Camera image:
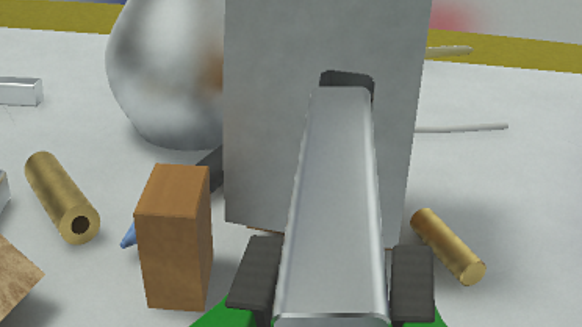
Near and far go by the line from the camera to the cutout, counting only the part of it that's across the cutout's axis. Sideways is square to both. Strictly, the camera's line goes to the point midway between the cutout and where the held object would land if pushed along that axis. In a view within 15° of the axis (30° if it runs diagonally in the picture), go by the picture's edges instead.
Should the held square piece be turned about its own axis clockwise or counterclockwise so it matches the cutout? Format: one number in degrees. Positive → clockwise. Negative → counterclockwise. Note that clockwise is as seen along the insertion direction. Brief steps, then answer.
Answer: Across its leading end, its midline runs from x=310, y=114 to x=370, y=114
Matched to the cutout, that would run from x=310, y=111 to x=370, y=116
So it's rolled about 5° counterclockwise
Final answer: 5

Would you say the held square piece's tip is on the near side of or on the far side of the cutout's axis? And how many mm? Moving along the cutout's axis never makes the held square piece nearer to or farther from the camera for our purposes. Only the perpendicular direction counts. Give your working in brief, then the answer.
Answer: Leading end at x=340, y=114, cutout at x=345, y=98
Gap along the axis ≈ 27.5 mm
Pushed straight in, it lands at x=355, y=80
Its miss has a component of 20.8 px to the near side
Scale that way ≈ 3.16 px/mm
Offset = 20.8 / 3.16 = 6.6 mm
Final answer: near side, 6.6 mm
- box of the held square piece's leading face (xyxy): [309, 86, 370, 141]
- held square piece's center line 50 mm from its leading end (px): x=335, y=234
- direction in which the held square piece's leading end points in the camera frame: [-0.09, -0.34, 0.94]
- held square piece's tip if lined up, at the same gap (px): x=329, y=135
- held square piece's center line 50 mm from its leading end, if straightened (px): x=295, y=223
